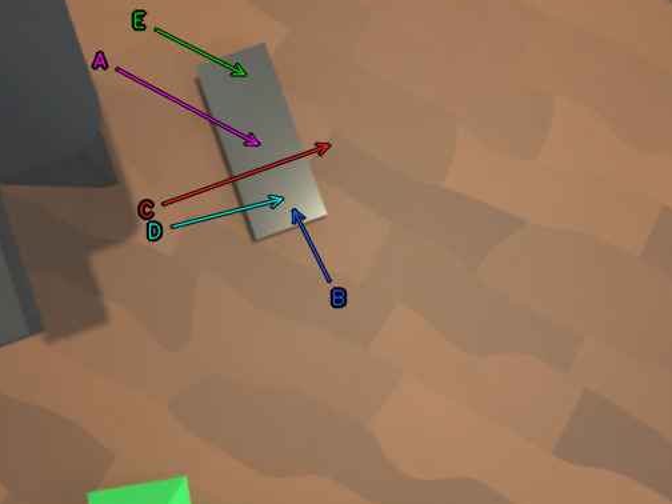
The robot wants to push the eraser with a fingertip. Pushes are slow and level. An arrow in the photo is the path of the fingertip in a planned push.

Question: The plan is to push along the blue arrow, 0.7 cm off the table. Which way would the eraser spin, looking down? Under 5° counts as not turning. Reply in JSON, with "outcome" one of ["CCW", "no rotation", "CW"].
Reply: {"outcome": "no rotation"}
